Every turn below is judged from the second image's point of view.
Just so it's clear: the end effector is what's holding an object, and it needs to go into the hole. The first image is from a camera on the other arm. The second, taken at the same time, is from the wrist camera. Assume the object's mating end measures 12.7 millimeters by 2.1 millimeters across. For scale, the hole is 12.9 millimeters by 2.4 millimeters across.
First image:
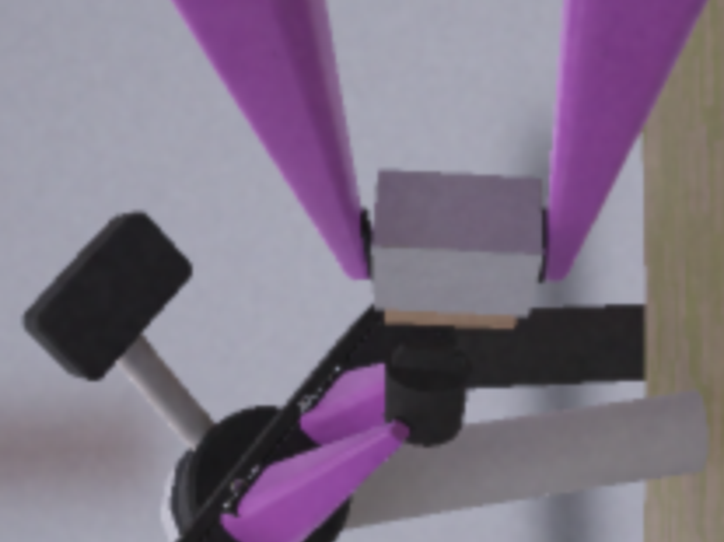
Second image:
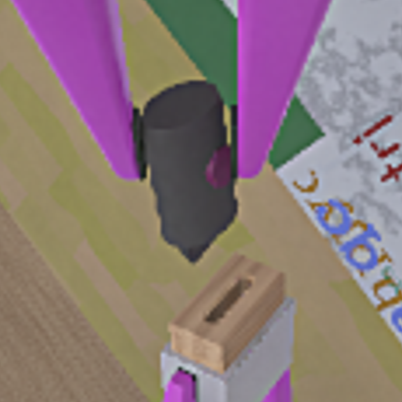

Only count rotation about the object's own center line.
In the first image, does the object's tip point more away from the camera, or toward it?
toward

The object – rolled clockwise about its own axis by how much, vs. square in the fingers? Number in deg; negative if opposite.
+28

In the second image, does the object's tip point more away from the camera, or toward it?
away
